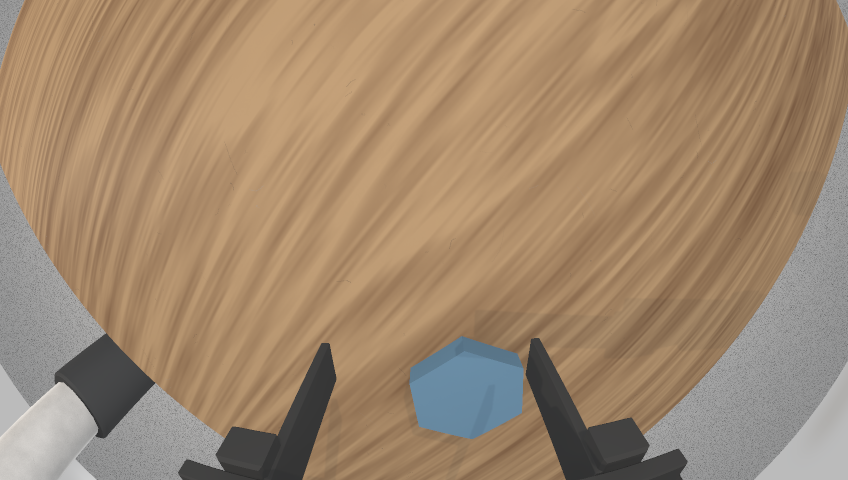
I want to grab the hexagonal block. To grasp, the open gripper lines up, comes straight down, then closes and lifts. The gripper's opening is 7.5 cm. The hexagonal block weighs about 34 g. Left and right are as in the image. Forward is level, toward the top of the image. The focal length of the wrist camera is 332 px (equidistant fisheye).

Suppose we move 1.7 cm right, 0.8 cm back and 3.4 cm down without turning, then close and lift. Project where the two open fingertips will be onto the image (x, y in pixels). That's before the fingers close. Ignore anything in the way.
[386, 334] and [539, 327]

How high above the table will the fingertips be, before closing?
0.7 cm

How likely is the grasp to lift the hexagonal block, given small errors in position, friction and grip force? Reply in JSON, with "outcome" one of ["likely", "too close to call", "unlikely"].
{"outcome": "unlikely"}
